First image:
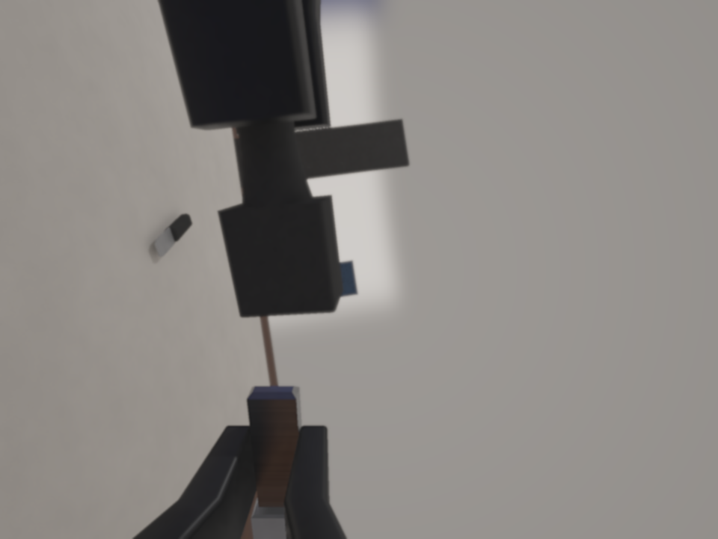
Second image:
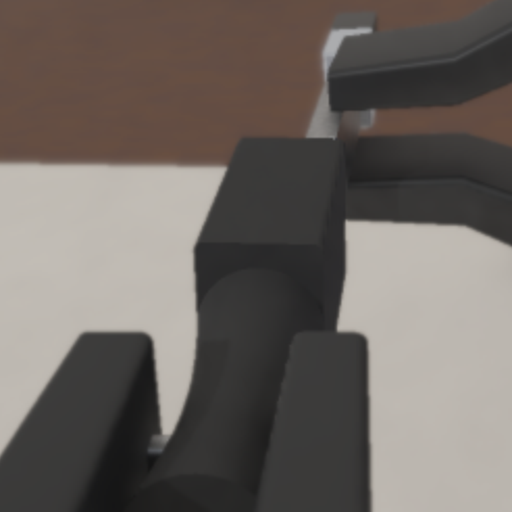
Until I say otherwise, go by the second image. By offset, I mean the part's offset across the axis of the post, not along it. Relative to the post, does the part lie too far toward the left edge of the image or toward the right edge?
It lies too far toward the left edge.

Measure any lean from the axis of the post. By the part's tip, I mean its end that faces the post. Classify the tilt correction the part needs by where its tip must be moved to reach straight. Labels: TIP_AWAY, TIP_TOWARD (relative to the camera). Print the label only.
TIP_AWAY

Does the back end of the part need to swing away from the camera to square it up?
No

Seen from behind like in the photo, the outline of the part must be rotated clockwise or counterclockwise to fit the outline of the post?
counterclockwise

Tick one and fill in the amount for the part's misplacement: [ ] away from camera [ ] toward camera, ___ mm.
Toward camera, 5.6 mm

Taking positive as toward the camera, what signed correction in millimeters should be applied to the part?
-5.6 mm

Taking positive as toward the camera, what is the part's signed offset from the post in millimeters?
+5.6 mm
